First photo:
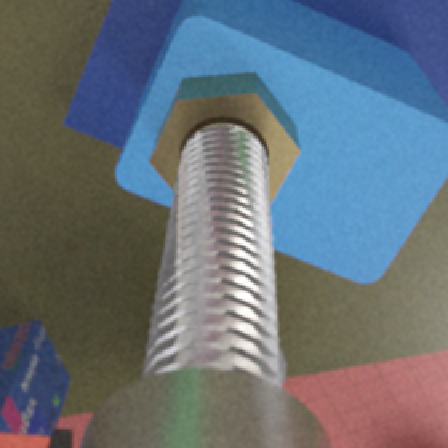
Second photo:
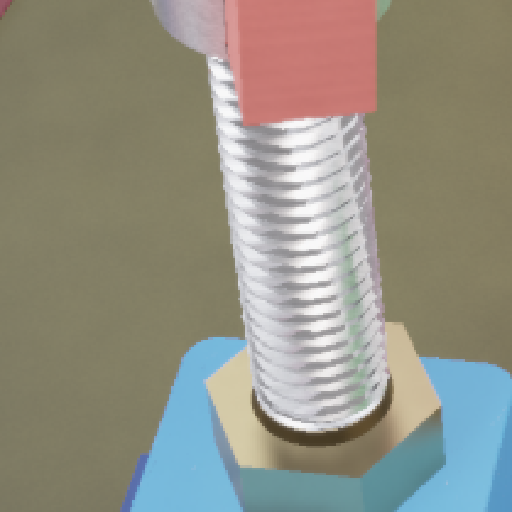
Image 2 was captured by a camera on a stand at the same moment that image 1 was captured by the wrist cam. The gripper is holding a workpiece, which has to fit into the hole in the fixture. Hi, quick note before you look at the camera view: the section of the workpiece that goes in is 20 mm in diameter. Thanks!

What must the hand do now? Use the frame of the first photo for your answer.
It's lined up and straight, so slide it straight in.
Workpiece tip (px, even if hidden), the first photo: (223, 160)
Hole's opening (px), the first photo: (223, 157)
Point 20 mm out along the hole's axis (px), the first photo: (221, 205)
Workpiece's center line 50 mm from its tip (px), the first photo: (215, 317)
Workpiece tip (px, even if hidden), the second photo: (321, 384)
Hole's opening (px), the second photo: (322, 393)
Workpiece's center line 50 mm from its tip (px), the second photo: (291, 131)
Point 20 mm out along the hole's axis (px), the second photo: (311, 297)
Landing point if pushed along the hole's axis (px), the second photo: (322, 393)
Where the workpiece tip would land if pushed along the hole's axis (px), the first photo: (223, 157)
